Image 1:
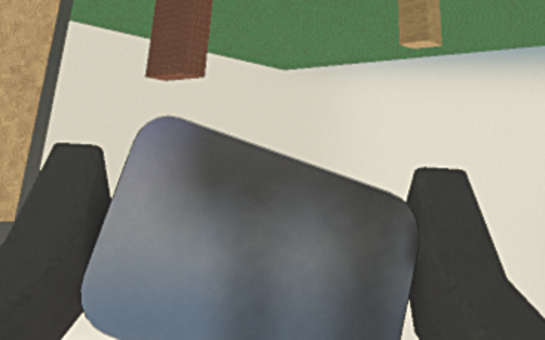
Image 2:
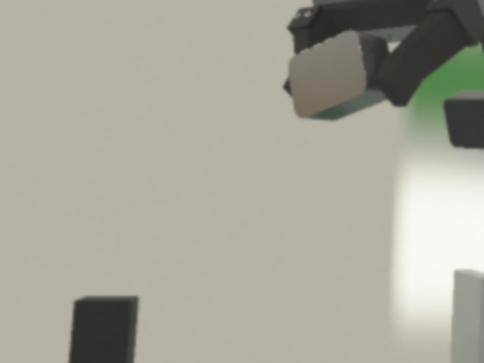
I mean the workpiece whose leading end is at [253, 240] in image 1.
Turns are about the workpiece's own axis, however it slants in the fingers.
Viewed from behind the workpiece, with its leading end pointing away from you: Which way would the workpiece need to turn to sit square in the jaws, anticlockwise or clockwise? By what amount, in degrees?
Anticlockwise, 15°
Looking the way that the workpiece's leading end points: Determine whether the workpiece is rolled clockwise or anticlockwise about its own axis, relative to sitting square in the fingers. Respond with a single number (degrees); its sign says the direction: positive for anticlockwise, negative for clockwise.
-15
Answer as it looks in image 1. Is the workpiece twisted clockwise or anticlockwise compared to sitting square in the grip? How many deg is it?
Clockwise, 15°
